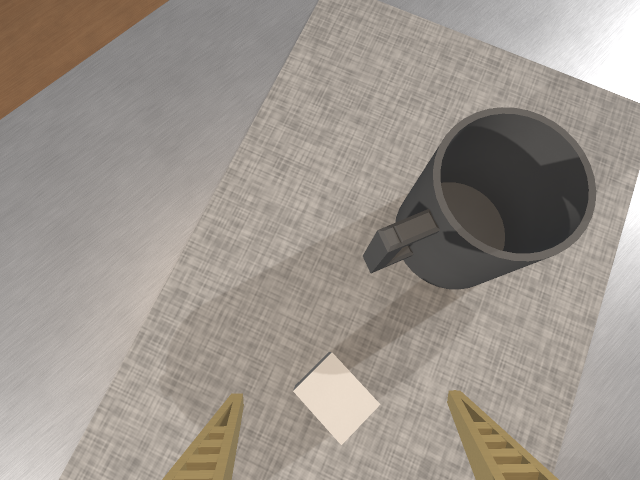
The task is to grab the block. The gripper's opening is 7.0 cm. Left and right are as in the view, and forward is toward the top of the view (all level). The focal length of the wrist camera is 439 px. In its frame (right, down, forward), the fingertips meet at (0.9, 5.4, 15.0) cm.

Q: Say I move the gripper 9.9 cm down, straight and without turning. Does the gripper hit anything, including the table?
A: No.
